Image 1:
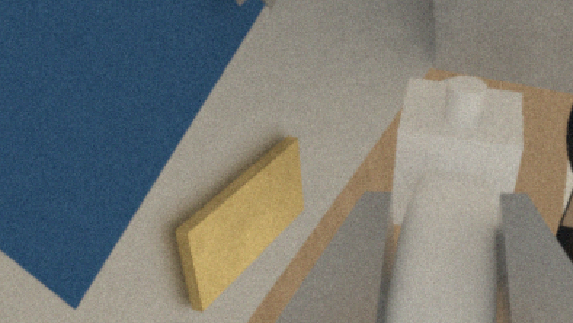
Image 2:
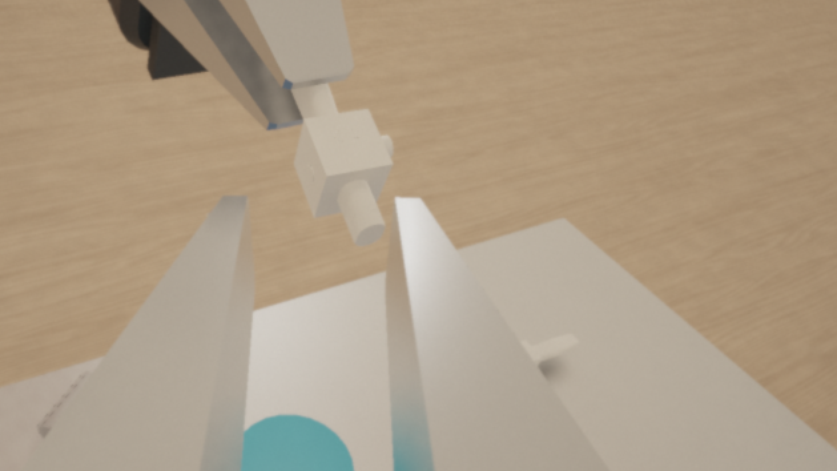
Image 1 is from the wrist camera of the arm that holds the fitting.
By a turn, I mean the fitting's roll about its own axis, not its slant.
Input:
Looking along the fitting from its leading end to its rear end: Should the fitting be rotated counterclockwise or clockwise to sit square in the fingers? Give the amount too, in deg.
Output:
clockwise, 6°
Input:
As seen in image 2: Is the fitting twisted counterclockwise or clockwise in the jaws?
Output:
counterclockwise
